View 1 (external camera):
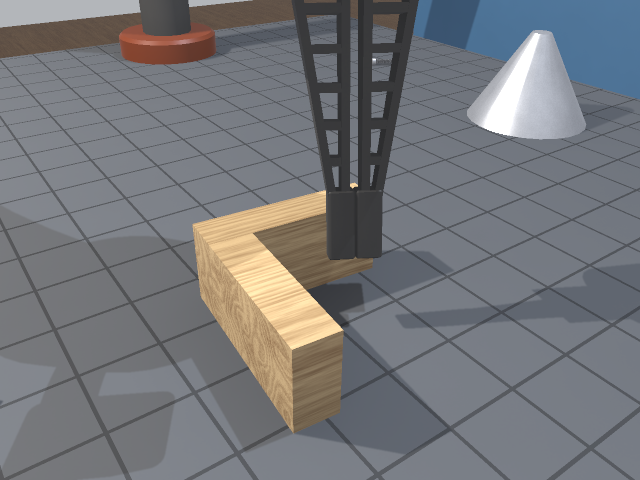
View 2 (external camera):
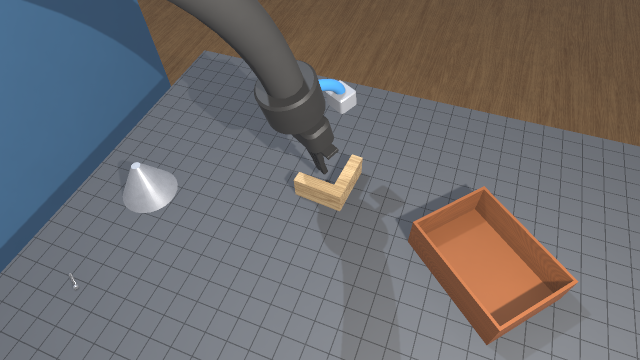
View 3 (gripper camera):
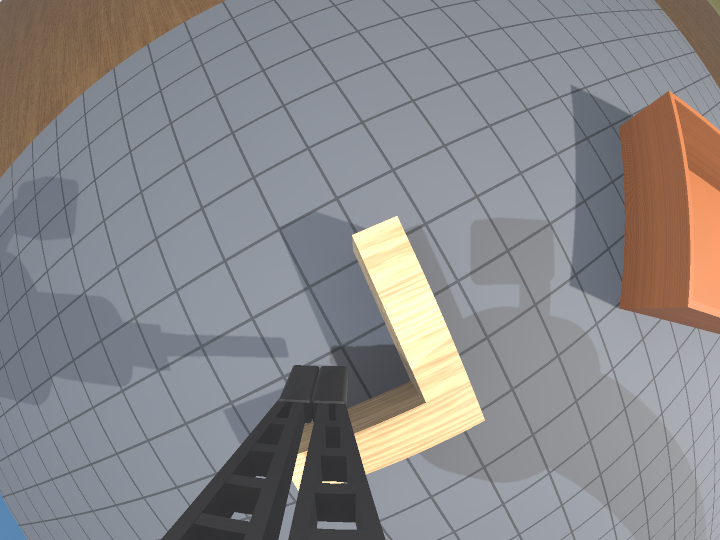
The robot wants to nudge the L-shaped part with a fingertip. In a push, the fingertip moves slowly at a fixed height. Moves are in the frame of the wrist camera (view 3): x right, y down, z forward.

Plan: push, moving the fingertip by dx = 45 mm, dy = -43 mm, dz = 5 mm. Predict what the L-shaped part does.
It slides, and turns clockwise by about 30° (seen from above).

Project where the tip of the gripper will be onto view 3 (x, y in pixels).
(442, 257)
